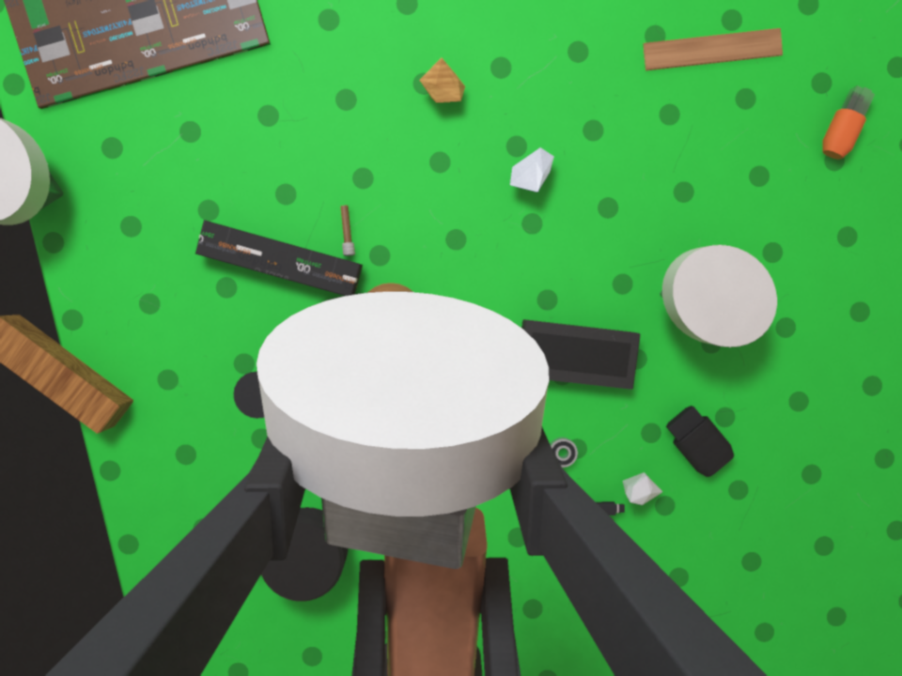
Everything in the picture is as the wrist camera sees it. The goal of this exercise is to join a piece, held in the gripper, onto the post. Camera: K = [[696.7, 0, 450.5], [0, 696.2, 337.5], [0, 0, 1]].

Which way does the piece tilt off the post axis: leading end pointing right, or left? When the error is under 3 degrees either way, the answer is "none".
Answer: none
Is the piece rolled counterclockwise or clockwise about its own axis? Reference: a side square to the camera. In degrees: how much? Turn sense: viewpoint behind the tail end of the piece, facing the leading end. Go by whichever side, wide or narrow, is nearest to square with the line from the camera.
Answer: 15 degrees clockwise
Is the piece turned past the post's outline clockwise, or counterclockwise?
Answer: clockwise
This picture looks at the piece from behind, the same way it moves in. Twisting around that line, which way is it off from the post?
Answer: Clockwise.
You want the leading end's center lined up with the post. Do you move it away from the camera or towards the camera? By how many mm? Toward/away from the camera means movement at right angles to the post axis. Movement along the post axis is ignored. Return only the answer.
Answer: 5 mm away
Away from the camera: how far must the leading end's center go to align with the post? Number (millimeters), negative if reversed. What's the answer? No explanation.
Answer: 5
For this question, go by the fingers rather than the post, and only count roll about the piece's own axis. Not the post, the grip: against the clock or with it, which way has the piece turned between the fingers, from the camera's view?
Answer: with
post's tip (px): x=435, y=531
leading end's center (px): x=403, y=519
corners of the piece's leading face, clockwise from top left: x=354, y=473, x=478, y=496, x=461, y=571, x=323, y=543
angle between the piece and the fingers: 72 degrees
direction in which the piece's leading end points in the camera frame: [-0.04, 0.82, 0.58]
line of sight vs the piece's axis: 40 degrees
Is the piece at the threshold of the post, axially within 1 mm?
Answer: no
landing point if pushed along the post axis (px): x=404, y=546
